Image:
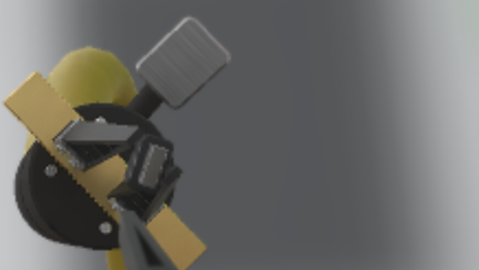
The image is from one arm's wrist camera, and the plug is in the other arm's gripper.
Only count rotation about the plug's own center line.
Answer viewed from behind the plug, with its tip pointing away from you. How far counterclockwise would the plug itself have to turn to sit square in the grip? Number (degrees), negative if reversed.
+28
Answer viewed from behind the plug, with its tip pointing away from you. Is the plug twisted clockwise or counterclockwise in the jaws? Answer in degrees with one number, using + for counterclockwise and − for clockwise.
-28
